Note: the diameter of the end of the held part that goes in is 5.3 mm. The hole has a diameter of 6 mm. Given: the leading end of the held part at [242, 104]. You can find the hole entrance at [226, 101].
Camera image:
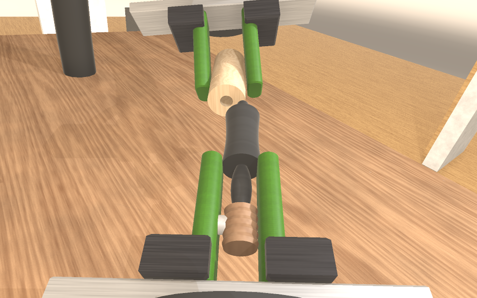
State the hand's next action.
Swing the held part's rear end 3° towards the camera, pivoting on its tip. Move the held part 8 mm left and 1 mm towards the camera. Then slide it straight in.
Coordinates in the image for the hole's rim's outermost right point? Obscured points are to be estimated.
[232, 101]
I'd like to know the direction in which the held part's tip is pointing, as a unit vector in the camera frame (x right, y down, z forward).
[0.03, -0.70, 0.71]
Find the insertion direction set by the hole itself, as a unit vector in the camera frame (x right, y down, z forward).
[0.02, -0.67, 0.74]
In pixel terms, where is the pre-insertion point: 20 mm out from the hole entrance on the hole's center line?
[224, 127]
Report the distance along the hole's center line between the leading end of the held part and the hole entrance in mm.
0 mm
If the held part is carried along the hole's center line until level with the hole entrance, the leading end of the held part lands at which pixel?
[242, 104]
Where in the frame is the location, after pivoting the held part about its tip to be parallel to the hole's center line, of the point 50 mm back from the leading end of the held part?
[241, 187]
